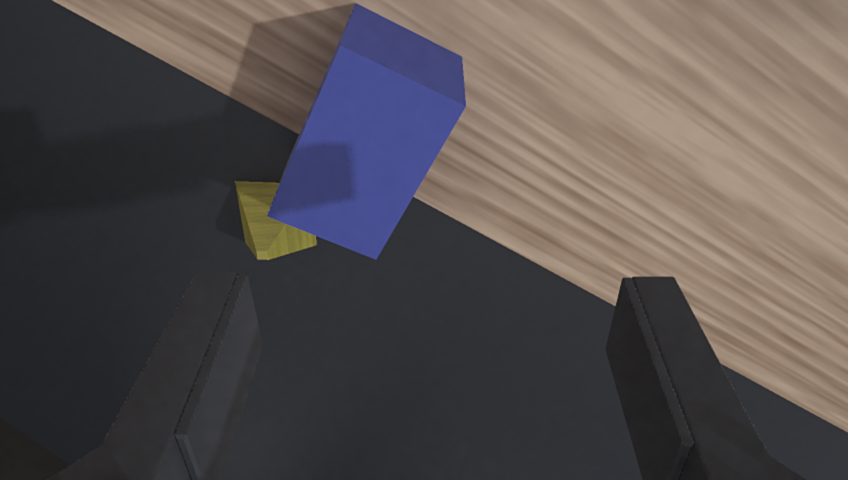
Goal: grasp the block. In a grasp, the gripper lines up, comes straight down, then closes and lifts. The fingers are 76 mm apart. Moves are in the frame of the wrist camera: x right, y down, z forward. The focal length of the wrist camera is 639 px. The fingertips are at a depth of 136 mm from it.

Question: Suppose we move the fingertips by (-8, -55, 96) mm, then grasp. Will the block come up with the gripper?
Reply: No.

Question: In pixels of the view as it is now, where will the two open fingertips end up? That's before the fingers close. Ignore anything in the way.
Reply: (303, 131) and (512, 132)

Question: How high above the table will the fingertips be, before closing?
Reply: 22 mm

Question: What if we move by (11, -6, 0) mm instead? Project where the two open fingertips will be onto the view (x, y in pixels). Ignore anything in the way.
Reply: (306, 284) and (663, 287)

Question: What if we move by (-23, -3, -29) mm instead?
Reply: (72, 308) and (523, 313)

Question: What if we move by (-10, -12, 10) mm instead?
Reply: (225, 253) and (558, 256)

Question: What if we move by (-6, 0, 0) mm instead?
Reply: (227, 310) and (584, 314)
